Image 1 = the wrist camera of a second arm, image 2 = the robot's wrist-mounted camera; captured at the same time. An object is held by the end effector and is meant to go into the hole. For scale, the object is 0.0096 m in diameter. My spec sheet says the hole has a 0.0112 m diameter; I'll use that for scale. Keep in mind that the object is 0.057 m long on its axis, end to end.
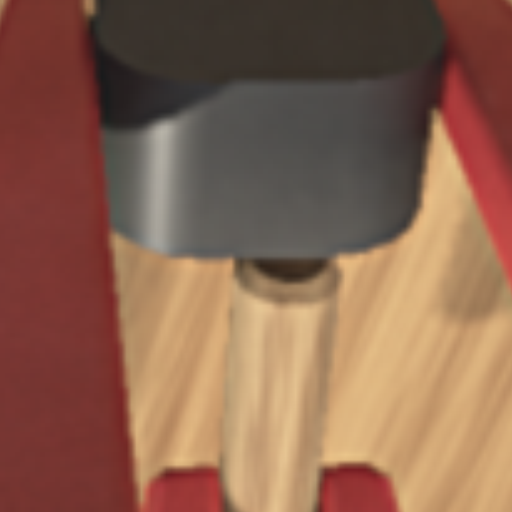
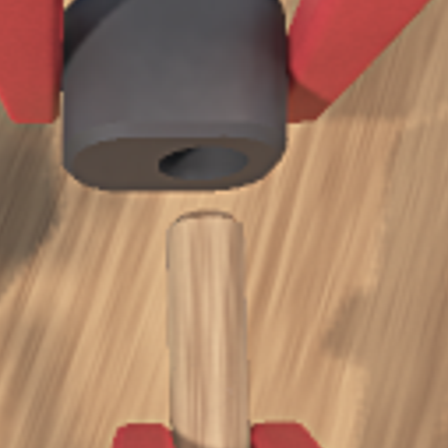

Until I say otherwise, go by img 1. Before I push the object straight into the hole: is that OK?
Yes. It's lined up and straight, so guide it straight in.
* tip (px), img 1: (288, 258)
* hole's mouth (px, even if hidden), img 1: (294, 195)
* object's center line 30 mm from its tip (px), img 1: (266, 498)
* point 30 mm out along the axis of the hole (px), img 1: (269, 446)
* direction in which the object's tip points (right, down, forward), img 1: [-0.03, -0.85, -0.53]
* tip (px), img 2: (204, 219)
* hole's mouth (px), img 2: (203, 163)
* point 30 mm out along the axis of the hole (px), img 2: (208, 403)
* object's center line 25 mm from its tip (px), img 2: (209, 419)
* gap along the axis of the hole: 7.0 mm
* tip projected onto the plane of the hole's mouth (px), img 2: (203, 164)
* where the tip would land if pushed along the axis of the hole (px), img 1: (294, 195)
